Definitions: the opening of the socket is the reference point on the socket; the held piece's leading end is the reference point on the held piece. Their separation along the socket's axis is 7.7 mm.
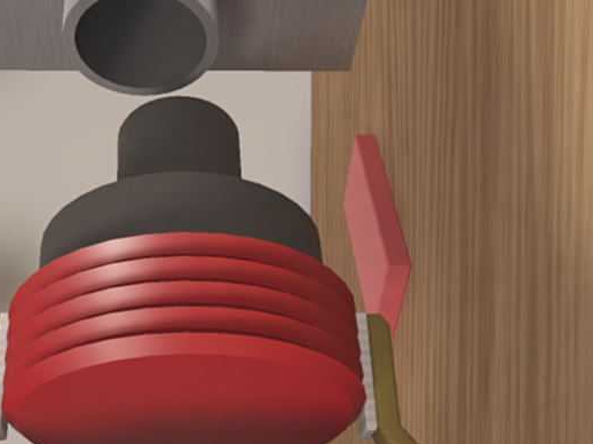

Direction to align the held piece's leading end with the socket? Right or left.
Left

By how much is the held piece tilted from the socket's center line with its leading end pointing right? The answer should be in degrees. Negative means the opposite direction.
-1

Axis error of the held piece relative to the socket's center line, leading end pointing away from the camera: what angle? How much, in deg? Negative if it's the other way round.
1

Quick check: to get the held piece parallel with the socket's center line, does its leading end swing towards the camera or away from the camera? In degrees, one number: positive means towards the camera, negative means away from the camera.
1

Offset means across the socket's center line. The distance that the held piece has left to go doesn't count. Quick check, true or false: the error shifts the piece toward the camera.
False

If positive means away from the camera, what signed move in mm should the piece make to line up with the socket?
-14 mm
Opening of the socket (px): (140, 42)
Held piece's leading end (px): (178, 136)
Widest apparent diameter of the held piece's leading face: 115 px
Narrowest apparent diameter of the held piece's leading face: 75 px
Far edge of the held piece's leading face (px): (176, 171)
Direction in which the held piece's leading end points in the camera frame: [-0.02, -0.90, 0.44]
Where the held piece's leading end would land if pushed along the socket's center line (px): (178, 101)
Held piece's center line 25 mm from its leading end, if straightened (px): (178, 261)
